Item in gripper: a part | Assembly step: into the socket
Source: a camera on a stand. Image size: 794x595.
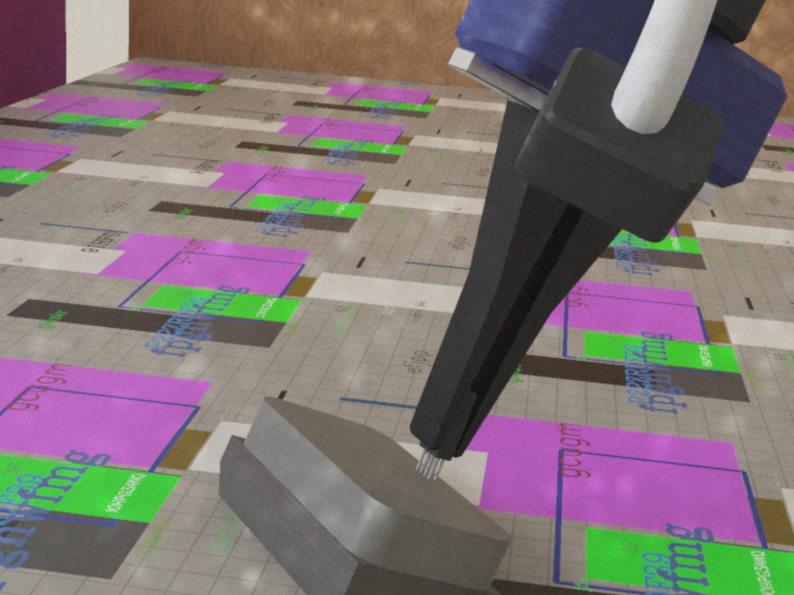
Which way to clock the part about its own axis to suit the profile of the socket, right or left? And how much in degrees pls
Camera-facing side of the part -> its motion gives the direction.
1 deg right
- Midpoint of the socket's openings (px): (404, 475)
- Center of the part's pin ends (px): (425, 475)
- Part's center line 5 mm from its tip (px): (431, 461)
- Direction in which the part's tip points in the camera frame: [-0.37, 0.93, 0.08]
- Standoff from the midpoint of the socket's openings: 1.8 mm
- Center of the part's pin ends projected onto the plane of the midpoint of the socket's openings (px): (423, 480)
